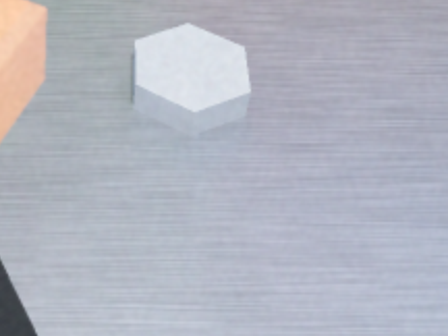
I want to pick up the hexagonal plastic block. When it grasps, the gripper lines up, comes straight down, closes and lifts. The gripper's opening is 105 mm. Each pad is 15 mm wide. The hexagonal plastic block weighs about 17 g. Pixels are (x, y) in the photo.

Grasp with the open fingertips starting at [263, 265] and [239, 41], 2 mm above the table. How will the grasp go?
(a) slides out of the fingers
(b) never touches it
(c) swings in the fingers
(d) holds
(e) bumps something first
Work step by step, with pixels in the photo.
Way in: clear.
The fingers overlap it by 11 mm from their tips.
They meet a corner or a slope.
That's too steep for friction to hold.
Answer: a
